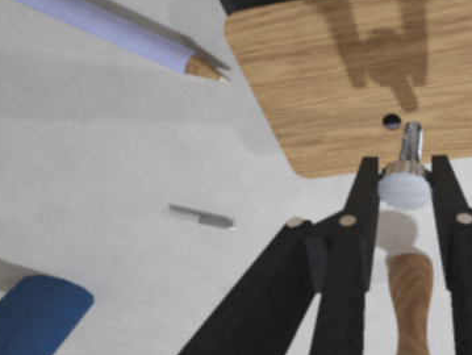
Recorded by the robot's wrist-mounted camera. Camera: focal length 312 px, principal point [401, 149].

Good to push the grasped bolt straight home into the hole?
No. Tilt the grasped bolt's back end 7° right and 3° to the near side, pivoting on its tip. Move the grasped bolt 12 mm left and 3 mm to the far side. Then guide it straight in.
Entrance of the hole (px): [391, 122]
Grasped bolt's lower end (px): [413, 127]
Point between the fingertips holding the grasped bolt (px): [405, 177]
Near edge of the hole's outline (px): [391, 113]
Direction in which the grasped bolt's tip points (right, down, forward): [0.11, -0.64, 0.76]
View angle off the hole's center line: 32°
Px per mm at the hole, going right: 1.8
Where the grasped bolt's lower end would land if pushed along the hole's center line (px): [412, 116]
